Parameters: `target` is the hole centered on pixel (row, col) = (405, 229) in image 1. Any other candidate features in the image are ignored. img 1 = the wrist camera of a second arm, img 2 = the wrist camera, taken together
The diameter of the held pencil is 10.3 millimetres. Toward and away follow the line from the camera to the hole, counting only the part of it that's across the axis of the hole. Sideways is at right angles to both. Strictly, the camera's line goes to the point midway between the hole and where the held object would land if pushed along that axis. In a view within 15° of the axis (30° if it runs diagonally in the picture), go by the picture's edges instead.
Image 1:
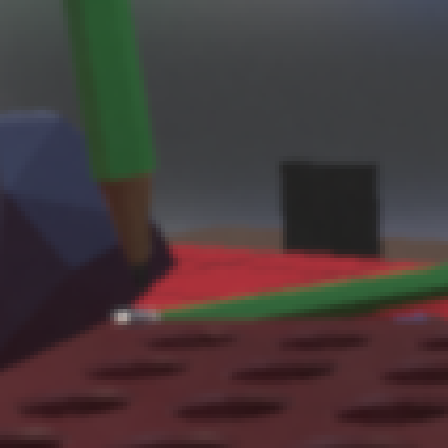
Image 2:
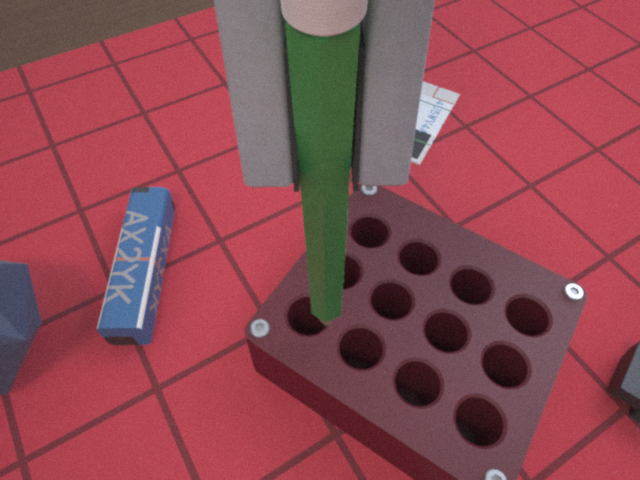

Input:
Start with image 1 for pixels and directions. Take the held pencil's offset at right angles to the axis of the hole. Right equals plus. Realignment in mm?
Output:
12 mm
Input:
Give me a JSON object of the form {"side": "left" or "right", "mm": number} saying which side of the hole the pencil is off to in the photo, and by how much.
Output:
{"side": "left", "mm": 12}
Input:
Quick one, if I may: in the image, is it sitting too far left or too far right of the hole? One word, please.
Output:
left
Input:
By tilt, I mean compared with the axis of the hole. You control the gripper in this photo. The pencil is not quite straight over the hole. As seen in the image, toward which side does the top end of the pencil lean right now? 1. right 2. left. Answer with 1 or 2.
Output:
2
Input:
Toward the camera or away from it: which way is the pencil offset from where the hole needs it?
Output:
Away
